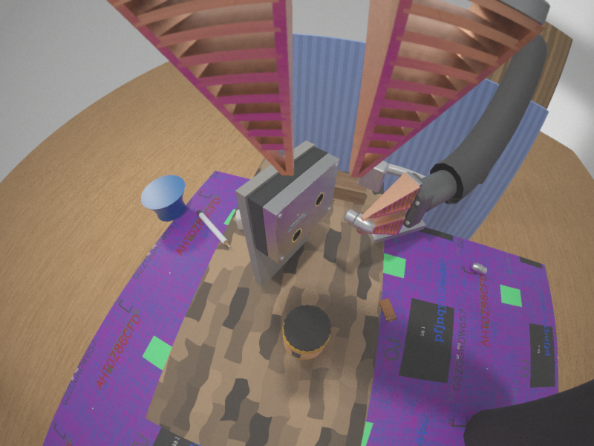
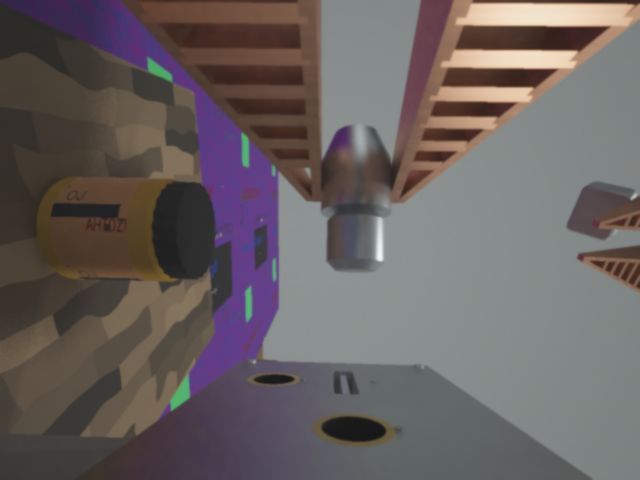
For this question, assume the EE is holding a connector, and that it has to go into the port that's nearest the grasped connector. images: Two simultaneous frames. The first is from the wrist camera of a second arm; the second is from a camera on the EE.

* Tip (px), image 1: [346, 214]
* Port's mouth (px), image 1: [319, 199]
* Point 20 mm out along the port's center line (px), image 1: [334, 207]
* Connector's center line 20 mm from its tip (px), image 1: [361, 222]
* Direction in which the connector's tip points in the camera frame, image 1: [-0.79, -0.47, 0.39]
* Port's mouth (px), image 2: [353, 428]
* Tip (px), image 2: [355, 270]
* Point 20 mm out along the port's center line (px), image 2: [354, 335]
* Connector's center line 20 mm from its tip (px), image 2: [356, 189]
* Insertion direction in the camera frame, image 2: [-0.03, 0.99, -0.15]
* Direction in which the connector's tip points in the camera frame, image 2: [-0.02, 0.99, -0.15]
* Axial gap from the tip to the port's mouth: 35 mm
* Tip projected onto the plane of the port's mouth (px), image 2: [353, 428]
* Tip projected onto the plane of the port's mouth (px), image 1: [319, 199]
